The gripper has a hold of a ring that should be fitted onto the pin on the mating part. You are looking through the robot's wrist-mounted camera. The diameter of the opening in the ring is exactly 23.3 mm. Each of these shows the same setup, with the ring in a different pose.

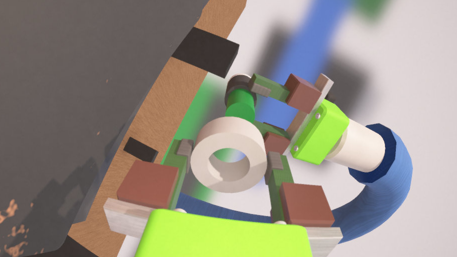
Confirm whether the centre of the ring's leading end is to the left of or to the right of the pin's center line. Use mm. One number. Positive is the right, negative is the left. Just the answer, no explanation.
-5

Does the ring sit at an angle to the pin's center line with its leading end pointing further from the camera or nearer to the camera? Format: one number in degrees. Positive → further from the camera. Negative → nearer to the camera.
1

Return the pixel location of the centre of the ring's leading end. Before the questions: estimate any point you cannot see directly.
(229, 147)

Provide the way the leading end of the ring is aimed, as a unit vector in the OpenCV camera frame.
[0.08, -0.46, 0.88]

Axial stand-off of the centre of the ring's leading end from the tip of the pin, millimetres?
21 mm

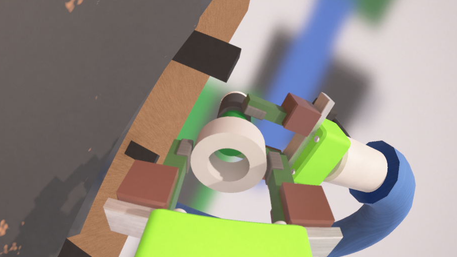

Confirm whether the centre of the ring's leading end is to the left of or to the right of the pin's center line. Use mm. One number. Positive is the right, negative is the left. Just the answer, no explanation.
0

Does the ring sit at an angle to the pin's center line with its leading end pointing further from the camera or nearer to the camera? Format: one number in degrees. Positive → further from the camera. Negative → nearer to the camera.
-1

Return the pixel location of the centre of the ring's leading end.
(230, 147)

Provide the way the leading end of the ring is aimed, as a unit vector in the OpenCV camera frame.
[0.12, -0.47, 0.87]

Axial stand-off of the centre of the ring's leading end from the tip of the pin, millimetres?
3 mm

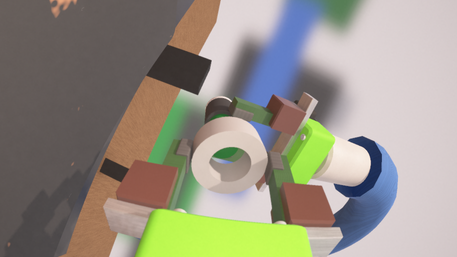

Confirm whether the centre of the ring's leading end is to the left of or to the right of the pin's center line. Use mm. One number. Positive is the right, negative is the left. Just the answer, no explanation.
2

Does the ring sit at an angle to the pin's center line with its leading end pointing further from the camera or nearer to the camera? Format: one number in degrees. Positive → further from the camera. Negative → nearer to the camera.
-1

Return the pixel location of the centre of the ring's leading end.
(226, 148)

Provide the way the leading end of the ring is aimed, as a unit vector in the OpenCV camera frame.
[-0.06, -0.42, 0.90]

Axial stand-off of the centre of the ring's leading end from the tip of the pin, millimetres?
3 mm
